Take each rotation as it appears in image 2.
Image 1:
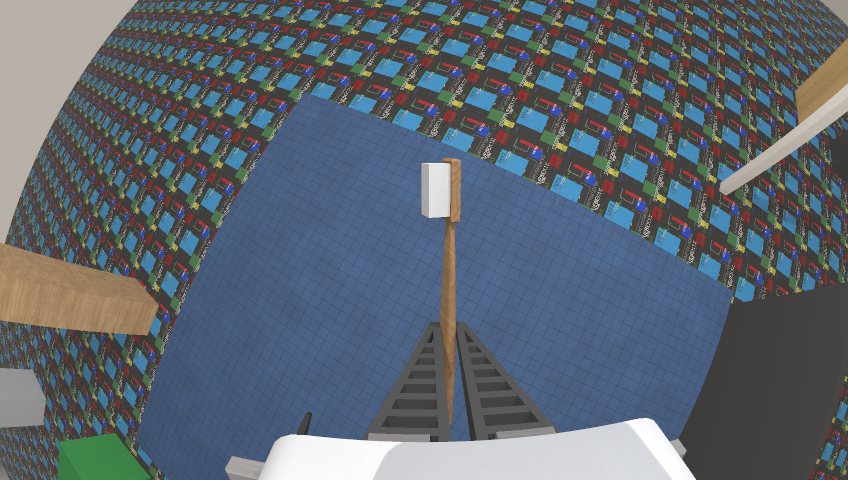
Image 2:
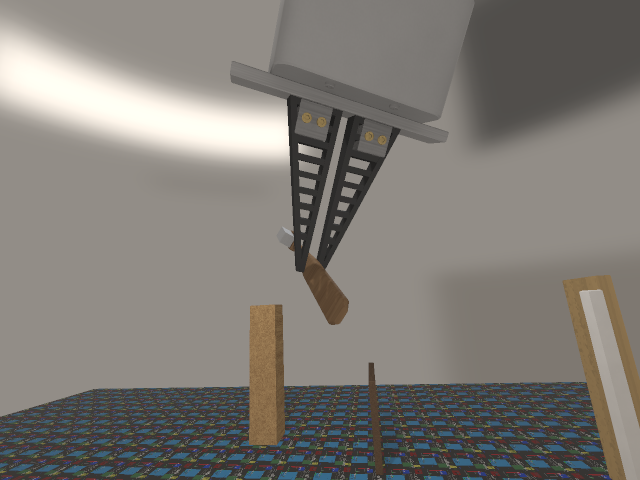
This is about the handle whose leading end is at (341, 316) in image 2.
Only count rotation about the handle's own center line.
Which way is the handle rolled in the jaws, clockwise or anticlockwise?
Clockwise
